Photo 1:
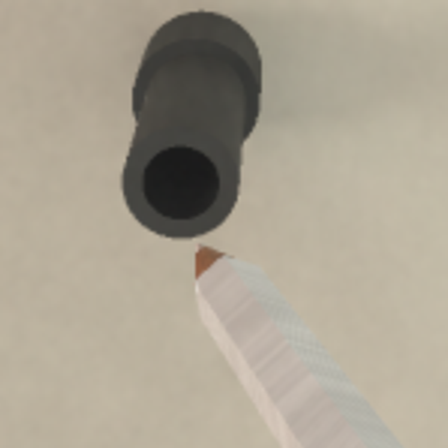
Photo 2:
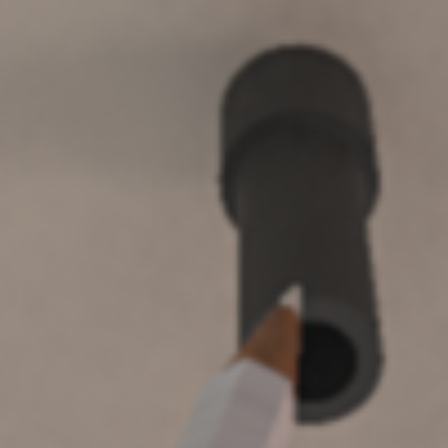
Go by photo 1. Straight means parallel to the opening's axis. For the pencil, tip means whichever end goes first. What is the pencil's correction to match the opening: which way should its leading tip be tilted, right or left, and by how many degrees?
Right, 12 degrees
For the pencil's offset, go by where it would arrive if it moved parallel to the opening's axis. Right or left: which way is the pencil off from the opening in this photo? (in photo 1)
It's off to the right.
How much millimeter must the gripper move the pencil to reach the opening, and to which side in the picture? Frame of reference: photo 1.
3.3 mm to the left
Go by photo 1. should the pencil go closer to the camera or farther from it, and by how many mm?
closer to the camera, 7.4 mm
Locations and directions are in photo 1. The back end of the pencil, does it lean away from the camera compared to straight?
No
